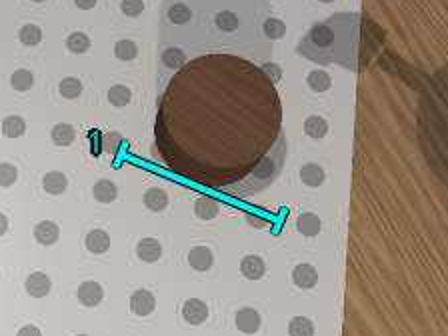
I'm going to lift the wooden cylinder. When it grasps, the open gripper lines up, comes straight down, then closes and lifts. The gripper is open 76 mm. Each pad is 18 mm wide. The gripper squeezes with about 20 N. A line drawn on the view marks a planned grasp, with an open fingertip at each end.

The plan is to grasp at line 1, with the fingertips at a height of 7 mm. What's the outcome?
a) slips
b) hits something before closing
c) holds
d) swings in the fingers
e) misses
a
